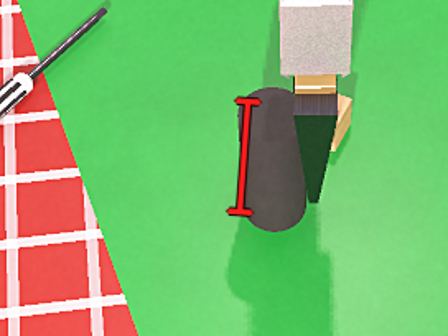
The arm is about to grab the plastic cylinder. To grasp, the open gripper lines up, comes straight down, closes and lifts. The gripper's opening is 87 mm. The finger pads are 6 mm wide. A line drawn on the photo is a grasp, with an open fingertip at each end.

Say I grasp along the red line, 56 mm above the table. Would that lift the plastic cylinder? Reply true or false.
false
